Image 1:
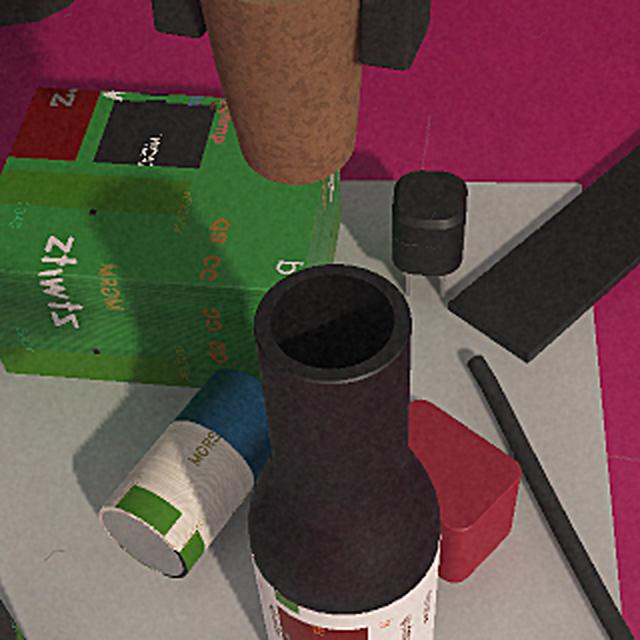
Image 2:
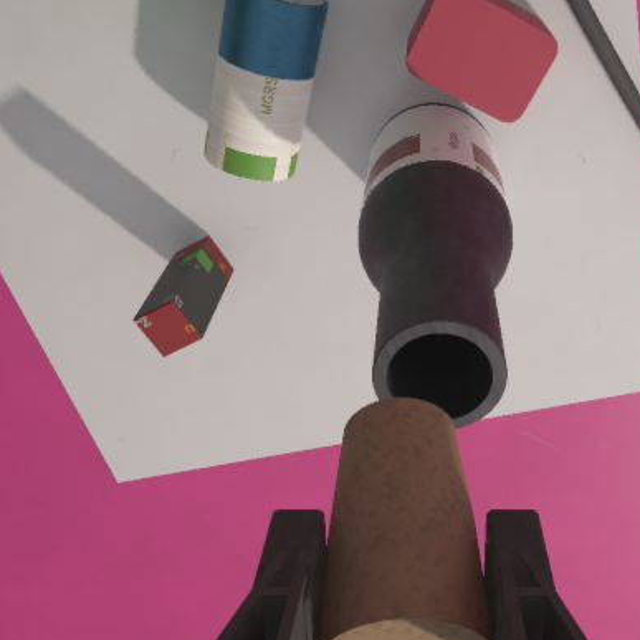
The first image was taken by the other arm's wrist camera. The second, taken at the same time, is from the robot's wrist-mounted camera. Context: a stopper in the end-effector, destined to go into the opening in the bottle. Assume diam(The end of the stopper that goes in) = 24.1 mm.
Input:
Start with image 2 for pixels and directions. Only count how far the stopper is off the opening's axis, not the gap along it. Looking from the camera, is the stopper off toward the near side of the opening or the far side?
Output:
Near side

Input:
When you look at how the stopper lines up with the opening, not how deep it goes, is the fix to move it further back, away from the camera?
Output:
Yes

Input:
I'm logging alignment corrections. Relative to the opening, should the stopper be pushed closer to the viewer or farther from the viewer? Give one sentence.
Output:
It should be pushed farther from the viewer.

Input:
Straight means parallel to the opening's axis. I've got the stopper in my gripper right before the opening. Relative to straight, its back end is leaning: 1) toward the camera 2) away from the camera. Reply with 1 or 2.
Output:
2

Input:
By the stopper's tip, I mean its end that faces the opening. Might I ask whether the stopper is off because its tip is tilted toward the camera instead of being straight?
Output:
Yes

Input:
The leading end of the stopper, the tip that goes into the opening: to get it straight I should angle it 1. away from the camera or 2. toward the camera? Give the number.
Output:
1

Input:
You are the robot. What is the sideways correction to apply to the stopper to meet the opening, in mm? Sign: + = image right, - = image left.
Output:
+8.1 mm

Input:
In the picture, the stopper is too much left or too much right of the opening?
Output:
Too much left

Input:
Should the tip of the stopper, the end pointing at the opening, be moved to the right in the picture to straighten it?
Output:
Yes

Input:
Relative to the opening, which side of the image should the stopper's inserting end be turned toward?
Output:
Right

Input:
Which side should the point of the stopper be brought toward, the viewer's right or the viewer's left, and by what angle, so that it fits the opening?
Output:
The viewer's right, 3°
